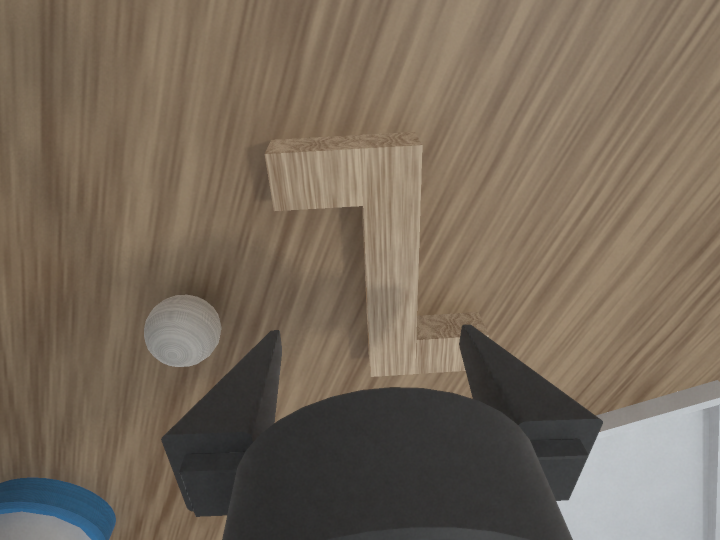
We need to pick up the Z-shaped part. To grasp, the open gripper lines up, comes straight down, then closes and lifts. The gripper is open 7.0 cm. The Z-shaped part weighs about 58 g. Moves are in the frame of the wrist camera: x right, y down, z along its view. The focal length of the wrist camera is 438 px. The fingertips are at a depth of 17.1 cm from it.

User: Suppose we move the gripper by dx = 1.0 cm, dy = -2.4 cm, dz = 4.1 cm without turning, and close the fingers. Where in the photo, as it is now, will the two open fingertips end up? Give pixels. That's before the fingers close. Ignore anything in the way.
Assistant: [316, 276] and [460, 272]

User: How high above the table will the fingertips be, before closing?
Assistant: 1.3 cm

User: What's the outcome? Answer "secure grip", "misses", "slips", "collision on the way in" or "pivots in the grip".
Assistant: secure grip
